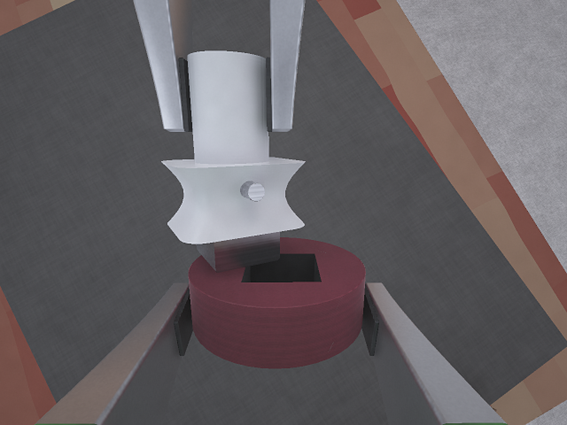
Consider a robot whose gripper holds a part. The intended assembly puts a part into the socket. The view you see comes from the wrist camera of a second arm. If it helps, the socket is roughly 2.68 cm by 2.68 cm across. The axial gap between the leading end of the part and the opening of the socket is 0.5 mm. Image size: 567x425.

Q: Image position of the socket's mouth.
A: (281, 266)
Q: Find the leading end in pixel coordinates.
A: (237, 256)
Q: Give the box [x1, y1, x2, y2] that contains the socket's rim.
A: [241, 253, 321, 282]
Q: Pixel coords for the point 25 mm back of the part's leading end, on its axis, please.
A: (234, 194)
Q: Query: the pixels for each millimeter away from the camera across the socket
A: 1.1
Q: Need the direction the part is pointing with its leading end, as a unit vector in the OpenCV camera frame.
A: [0.00, 0.97, 0.26]
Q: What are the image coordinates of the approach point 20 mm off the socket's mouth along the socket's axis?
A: (281, 214)
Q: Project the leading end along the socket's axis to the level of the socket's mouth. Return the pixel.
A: (237, 257)
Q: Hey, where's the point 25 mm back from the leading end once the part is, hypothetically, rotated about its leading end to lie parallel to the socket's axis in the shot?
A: (234, 194)
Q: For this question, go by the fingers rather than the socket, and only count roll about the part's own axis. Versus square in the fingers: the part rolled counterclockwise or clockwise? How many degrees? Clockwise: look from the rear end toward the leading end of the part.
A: 29° counterclockwise
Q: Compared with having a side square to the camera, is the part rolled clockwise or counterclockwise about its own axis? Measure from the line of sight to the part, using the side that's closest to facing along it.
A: counterclockwise
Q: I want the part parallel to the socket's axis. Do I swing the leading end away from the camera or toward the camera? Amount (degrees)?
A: 0°
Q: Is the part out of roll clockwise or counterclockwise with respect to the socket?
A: counterclockwise
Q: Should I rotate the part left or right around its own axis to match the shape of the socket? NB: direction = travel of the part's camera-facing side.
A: left
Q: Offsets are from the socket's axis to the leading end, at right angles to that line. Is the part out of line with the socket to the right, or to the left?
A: left
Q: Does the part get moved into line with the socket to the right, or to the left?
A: right
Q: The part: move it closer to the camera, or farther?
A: Closer
